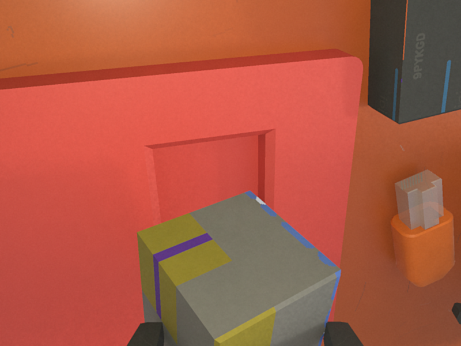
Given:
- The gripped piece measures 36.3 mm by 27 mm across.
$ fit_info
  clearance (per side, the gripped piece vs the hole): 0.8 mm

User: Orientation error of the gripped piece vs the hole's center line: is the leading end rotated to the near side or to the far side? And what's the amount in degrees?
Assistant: 12° to the near side
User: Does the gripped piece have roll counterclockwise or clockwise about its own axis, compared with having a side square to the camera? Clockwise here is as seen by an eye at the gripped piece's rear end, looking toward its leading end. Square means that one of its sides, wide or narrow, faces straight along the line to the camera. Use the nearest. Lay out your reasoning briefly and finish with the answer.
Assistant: Across its leading end, its midline runs from [143, 292] to [240, 249]
Square to the camera, that would run from [150, 307] to [237, 234]
So it's rolled about 26° clockwise
Final answer: clockwise
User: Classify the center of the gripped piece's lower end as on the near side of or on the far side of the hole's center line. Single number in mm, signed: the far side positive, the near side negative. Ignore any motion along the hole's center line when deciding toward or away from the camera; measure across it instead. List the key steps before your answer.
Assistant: Leading end at [195, 269], hole at [215, 210]
Gap along the axis ≈ 16.3 mm
Pushed straight in, it lands at [183, 230]
Its miss has a component of 7.2 px to the far side
Scale that way ≈ 3.12 px/mm
Offset = 7.2 / 3.12 = 2.3 mm
Final answer: 2.3
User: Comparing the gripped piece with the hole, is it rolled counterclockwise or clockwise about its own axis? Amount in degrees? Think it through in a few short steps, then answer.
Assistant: Across its leading end, its midline runs from [143, 292] to [240, 249]
Matched to the hole, that would run from [143, 294] to [240, 248]
So it's rolled about 2° clockwise
Final answer: 2° clockwise
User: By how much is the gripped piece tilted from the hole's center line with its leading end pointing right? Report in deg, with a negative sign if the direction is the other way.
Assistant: -17
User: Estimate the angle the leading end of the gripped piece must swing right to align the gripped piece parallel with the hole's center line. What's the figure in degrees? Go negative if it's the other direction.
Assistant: 17
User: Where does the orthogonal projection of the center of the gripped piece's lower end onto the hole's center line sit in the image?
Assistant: [231, 247]
